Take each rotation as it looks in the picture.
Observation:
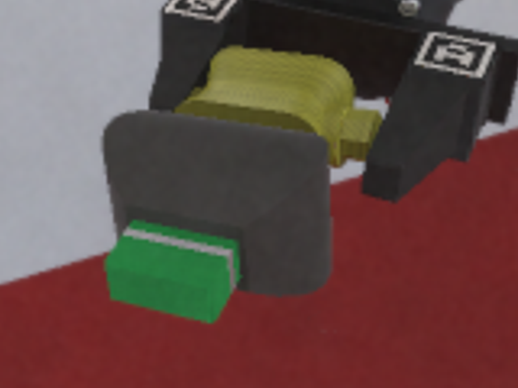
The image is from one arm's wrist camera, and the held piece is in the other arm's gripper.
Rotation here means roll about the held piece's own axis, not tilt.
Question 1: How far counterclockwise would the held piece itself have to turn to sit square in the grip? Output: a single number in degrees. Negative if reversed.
-7
